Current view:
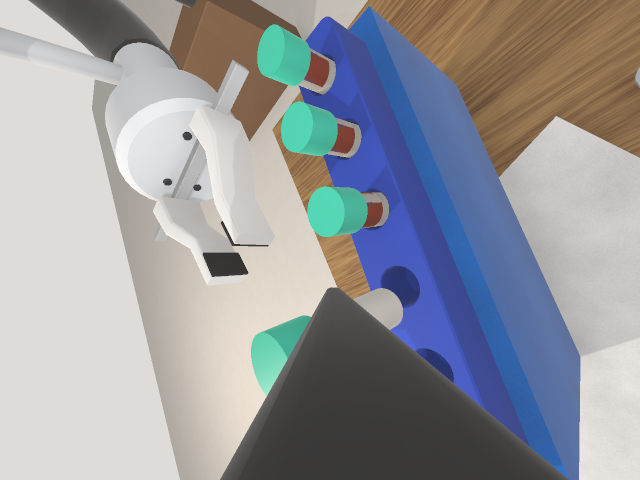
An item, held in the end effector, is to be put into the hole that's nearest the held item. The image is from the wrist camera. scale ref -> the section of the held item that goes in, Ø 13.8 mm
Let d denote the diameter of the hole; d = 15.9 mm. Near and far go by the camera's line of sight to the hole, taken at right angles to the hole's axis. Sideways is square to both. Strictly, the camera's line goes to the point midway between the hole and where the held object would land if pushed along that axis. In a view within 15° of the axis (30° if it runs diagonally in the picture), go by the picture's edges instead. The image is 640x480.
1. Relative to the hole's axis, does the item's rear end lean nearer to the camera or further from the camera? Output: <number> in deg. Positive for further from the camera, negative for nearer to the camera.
1
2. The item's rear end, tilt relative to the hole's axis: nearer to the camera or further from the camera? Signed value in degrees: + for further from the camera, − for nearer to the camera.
1
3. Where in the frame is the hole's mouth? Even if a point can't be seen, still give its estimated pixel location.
(399, 286)
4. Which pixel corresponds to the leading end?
(386, 306)
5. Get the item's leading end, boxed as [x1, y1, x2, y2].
[371, 289, 402, 324]
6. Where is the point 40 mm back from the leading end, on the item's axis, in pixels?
(300, 353)
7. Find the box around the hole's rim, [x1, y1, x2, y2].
[381, 266, 419, 306]
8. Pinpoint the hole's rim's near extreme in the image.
(415, 277)
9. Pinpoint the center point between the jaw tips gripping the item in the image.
(331, 333)
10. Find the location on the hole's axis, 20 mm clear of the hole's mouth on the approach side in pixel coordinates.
(370, 300)
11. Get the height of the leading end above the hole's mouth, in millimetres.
11.9 mm
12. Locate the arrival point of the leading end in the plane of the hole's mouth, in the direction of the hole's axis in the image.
(402, 298)
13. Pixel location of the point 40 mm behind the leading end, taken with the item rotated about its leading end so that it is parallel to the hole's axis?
(302, 353)
